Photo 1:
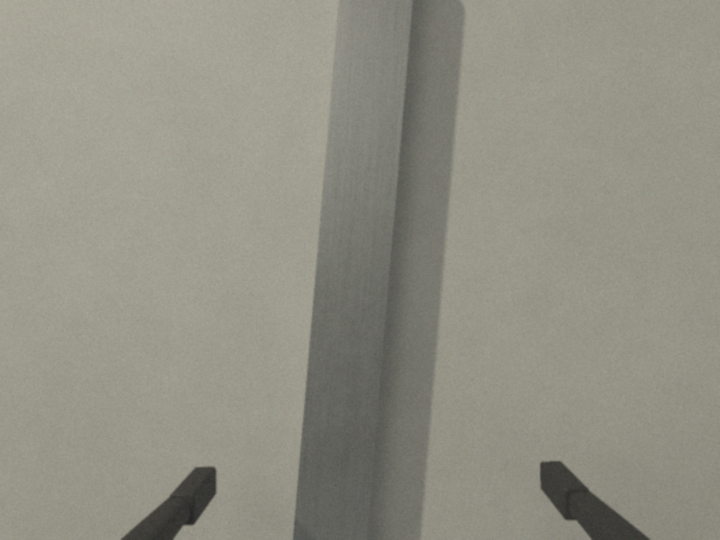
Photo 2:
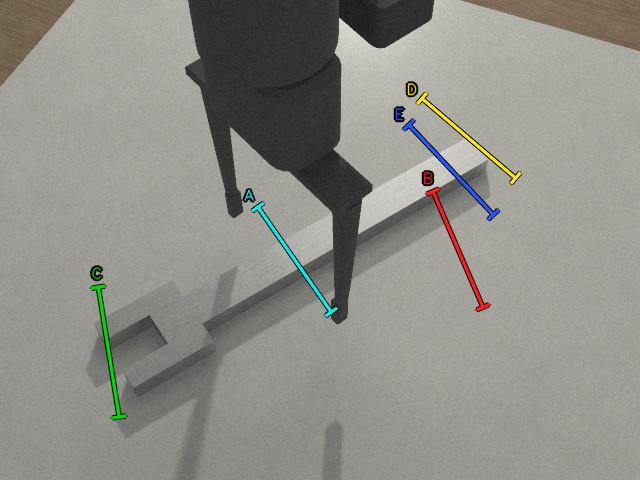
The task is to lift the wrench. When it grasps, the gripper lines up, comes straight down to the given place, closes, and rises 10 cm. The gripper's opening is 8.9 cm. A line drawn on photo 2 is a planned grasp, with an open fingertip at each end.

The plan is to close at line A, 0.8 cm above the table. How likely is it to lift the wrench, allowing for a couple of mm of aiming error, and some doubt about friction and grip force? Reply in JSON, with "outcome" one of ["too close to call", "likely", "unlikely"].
{"outcome": "likely"}
